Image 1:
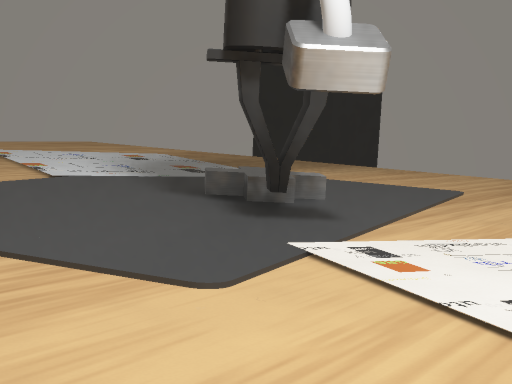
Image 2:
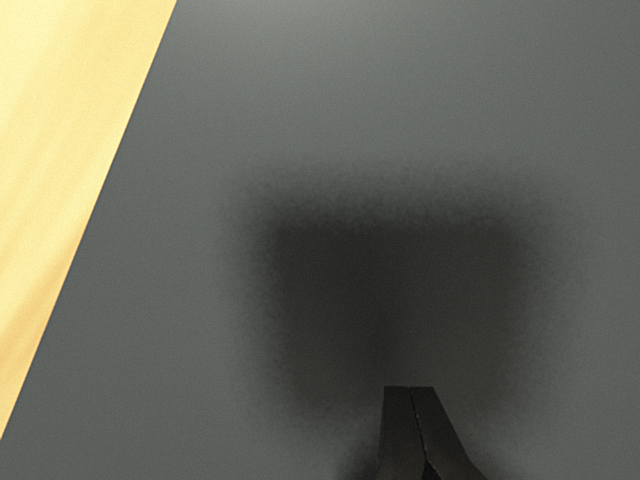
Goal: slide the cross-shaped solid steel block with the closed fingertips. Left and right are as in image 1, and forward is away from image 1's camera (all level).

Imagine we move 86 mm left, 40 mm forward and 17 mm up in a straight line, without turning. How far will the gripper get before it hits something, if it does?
All the way
